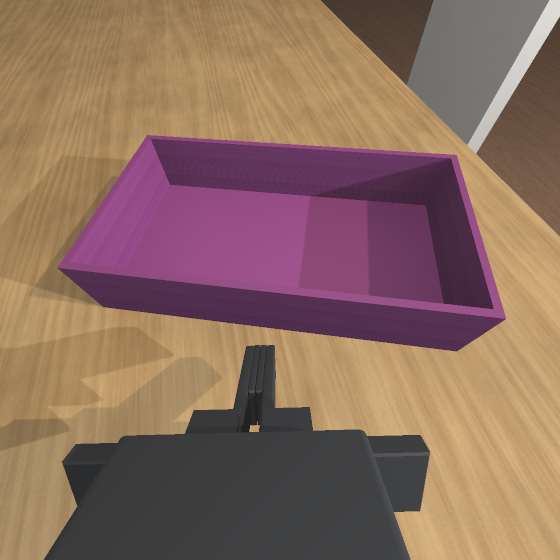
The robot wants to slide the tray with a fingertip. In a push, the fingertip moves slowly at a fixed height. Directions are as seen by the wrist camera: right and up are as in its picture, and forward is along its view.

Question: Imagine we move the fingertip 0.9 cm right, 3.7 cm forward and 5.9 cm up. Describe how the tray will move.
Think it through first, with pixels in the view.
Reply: The push goes from [261, 358] to [280, 237].
In the view, it goes mostly up.
The center of mass is at [282, 237]. Projected to the push's height, it's at [282, 219].
The push's line passes through the center of mass.
Pushing up, through the center of mass, slides it with almost no turn.
Answer: It slides along with almost no turn.

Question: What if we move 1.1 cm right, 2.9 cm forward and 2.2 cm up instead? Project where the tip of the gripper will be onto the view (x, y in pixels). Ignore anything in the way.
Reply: [284, 303]
